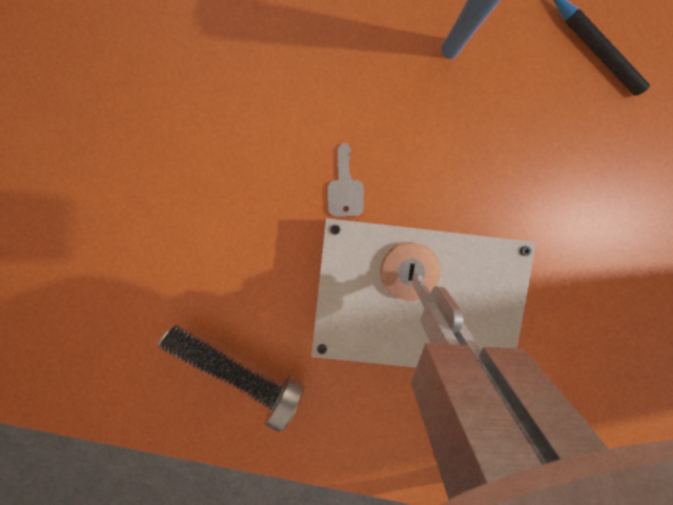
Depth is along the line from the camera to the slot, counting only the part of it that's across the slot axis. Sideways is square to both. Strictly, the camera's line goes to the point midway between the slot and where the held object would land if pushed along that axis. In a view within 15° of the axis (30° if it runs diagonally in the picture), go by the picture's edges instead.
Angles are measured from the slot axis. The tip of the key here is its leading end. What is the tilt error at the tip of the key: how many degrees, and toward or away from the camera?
13° toward the camera
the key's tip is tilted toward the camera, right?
yes
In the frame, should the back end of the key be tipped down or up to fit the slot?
up
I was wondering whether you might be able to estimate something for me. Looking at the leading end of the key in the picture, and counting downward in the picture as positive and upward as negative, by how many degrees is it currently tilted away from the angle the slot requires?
-17°
